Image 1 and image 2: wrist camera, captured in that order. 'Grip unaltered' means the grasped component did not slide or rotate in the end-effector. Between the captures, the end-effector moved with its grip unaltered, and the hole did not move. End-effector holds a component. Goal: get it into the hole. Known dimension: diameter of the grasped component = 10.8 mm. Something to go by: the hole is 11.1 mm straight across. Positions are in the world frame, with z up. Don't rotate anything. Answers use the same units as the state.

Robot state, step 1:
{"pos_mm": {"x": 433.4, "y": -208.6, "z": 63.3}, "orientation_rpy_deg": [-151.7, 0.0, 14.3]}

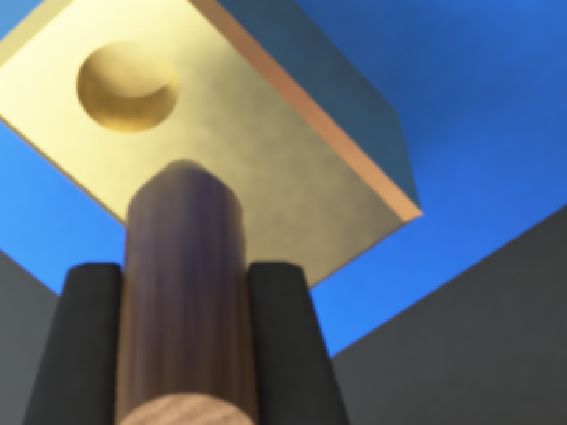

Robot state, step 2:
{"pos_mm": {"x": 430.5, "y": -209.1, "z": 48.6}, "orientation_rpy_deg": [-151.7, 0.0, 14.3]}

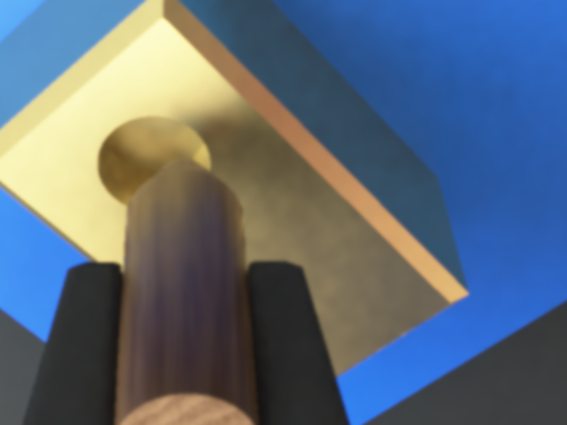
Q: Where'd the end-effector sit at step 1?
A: {"x": 433.4, "y": -208.6, "z": 63.3}
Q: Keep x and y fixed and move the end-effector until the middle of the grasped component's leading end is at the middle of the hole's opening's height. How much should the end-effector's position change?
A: {"x": 0.0, "y": 0.0, "z": -3.8}
